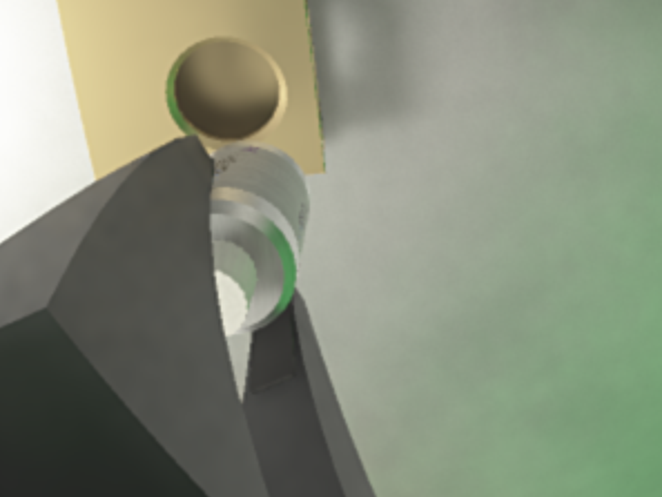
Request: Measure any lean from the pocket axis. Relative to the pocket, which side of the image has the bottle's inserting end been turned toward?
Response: Right
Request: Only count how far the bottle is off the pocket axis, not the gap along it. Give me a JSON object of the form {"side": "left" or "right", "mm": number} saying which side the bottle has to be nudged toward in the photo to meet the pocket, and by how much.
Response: {"side": "left", "mm": 11.5}
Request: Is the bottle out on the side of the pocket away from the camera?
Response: Yes
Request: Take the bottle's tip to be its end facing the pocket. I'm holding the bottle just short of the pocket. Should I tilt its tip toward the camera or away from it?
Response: Toward the camera.
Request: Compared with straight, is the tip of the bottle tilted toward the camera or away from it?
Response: The tip is tilted 7° away from the camera.
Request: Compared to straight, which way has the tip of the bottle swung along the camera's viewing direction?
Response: Away from the camera
